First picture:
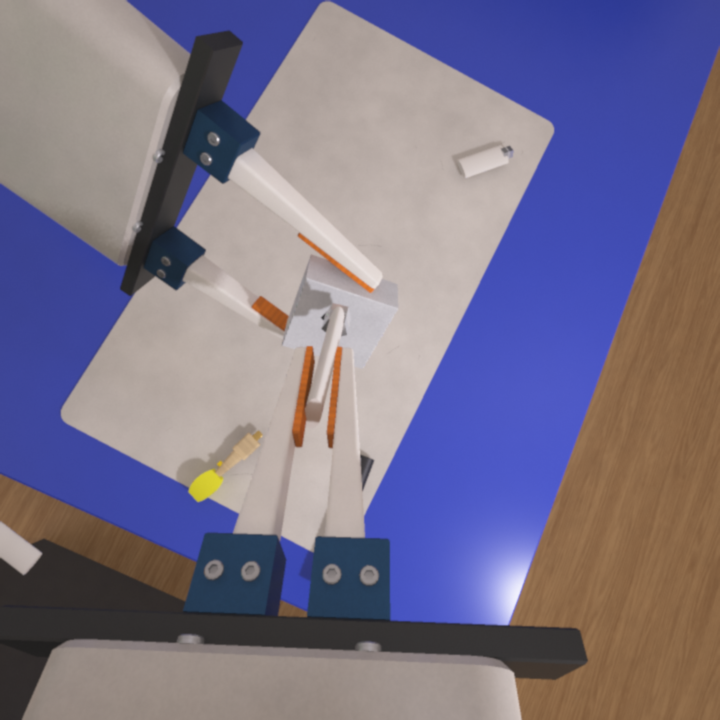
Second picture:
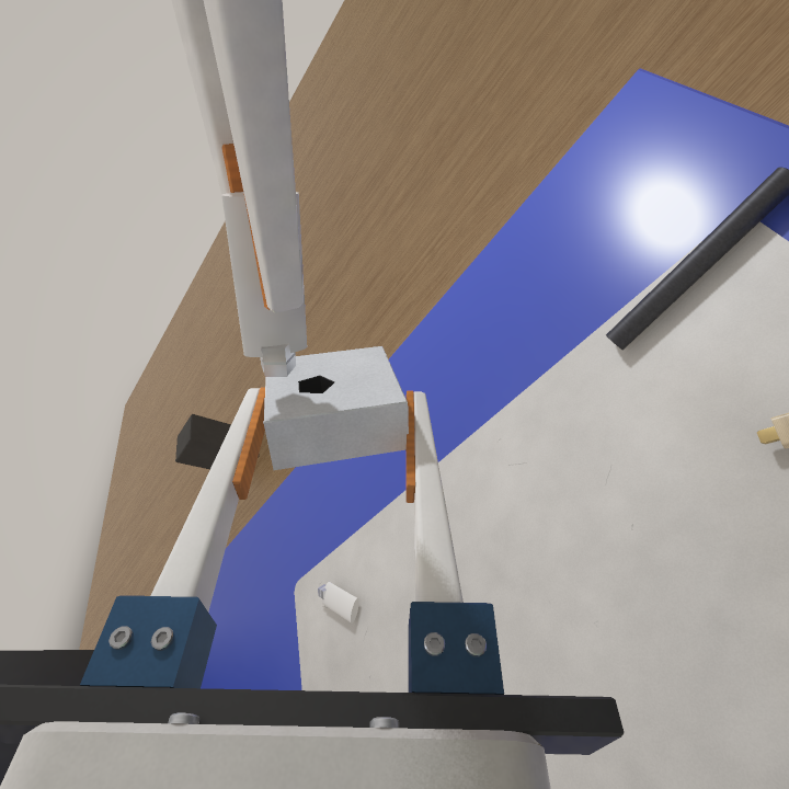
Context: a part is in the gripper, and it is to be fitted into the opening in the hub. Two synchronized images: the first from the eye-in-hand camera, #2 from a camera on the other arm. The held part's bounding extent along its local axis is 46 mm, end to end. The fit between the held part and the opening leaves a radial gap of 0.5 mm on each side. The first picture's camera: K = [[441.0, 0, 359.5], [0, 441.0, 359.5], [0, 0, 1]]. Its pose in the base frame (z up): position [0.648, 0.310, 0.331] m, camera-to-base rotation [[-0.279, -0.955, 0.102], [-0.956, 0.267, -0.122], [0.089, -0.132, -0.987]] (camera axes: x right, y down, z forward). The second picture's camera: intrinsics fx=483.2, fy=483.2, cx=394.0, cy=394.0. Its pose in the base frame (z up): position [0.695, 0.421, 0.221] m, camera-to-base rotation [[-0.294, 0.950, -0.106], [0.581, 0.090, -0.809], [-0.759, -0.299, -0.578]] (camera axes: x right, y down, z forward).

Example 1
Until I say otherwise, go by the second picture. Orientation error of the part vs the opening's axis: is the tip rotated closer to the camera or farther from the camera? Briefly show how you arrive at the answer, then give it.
If it were straight, the part would be seen about 64° from end-on
It's seen about 59° from end-on
Its rear end leans 64 - 59 = 5° closer to the camera, so its tip points farther from the camera
Answer: farther
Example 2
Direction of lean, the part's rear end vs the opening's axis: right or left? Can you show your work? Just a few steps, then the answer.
Tip at [278, 369]
10 mm back along its center line: [274, 337]
If it were straight, that would be at [272, 336]
The difference has a component of 2.7 px right
At about 3.84 px/mm, that's 2.7 / 3.84 = 0.7 mm
Its rear end leans asin(0.7 / 10) = 4° that way, so its tip points left
Answer: right
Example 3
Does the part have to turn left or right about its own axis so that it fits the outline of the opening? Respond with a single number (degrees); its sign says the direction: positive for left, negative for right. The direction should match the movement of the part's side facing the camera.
10
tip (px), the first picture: [339, 312]
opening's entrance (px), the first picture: [335, 318]
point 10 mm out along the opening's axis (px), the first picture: [333, 335]
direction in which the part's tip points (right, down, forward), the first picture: [0.14, -0.75, 0.65]
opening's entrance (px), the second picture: [315, 384]
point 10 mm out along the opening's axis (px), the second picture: [310, 353]
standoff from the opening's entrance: 7.0 mm
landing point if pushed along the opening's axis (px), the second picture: [281, 391]
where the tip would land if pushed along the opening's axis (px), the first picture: [340, 300]
